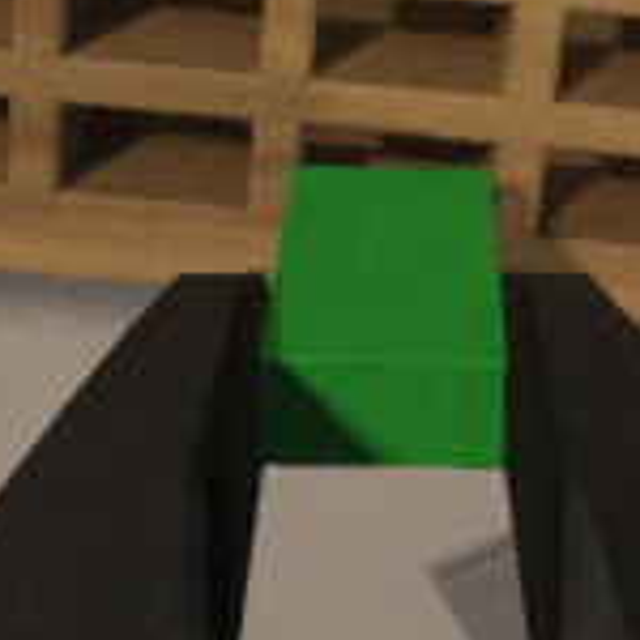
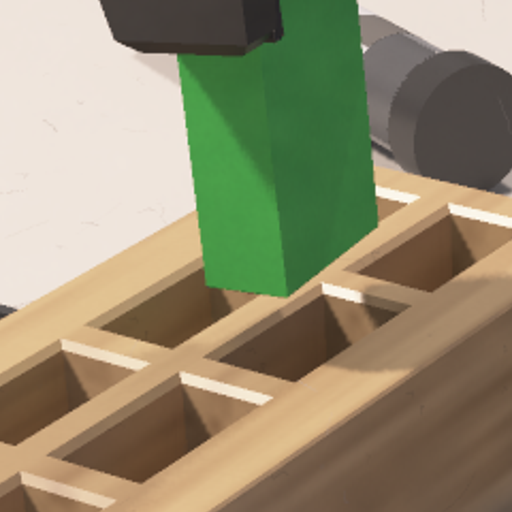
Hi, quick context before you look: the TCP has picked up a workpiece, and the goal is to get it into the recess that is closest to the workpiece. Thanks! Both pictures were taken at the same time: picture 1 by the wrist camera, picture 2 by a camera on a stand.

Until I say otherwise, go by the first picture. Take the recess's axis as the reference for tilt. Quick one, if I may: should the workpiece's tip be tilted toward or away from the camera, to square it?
Toward

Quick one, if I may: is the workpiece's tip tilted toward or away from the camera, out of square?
Away

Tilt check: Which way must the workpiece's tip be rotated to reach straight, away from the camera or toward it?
The tip must be rotated 3° toward the camera.

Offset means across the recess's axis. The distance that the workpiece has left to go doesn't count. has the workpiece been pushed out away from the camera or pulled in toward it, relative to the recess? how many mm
pulled in toward the camera, 1.0 mm

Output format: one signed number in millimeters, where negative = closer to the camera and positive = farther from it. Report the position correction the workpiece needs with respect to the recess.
1.0

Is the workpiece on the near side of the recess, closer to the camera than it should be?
Yes

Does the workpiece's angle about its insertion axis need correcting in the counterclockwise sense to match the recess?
No.

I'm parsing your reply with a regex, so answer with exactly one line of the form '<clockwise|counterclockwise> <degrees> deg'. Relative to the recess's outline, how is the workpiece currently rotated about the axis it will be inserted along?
counterclockwise 6 deg

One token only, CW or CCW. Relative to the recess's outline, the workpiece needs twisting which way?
CW
